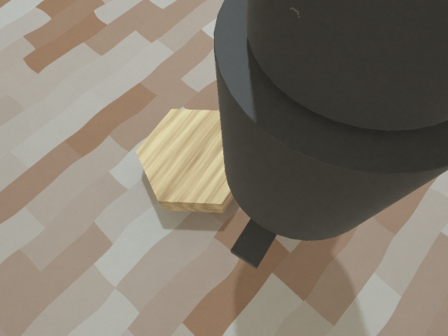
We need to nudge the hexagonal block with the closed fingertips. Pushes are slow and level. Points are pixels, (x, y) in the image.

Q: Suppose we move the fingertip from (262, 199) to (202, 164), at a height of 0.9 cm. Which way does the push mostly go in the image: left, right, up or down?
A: left

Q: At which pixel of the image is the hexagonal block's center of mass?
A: (196, 159)

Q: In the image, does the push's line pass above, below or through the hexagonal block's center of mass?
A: Through it

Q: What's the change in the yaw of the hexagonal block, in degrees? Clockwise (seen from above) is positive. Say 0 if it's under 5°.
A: 0
